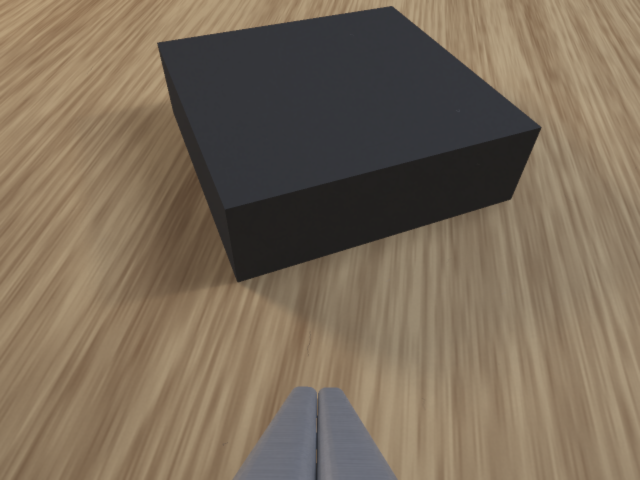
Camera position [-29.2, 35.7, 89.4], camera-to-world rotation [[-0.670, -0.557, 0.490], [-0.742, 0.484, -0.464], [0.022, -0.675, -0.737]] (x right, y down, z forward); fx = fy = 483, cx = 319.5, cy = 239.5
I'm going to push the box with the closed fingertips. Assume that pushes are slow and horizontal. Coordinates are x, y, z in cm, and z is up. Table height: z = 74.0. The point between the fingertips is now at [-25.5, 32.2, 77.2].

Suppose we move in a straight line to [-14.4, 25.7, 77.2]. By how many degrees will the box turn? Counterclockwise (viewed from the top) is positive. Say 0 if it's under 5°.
-23

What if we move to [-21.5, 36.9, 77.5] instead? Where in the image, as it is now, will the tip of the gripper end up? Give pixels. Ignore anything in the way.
[65, 417]

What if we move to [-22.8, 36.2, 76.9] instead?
[126, 444]

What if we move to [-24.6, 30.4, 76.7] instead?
[342, 359]

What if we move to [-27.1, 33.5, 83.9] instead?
[327, 357]

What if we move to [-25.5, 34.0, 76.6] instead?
[262, 472]
